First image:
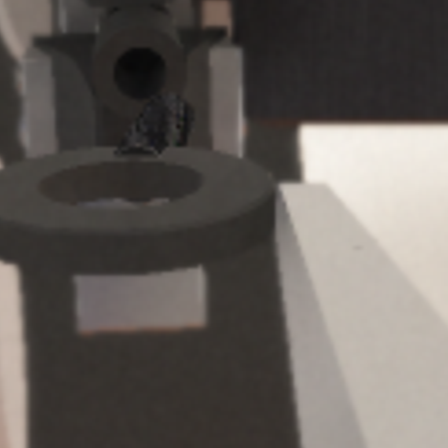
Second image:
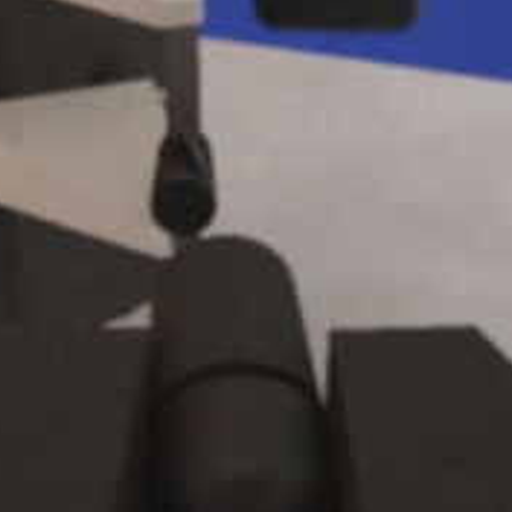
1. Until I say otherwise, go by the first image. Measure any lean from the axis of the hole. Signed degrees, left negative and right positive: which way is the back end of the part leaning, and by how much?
-10°
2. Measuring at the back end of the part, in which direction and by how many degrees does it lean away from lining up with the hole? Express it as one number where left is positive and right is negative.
+10°
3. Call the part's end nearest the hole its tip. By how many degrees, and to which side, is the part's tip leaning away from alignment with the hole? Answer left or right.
10 degrees, right
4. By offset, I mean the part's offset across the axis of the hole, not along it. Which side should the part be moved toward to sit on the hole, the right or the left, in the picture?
left
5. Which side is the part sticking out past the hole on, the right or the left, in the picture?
right
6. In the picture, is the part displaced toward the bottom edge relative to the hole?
Yes
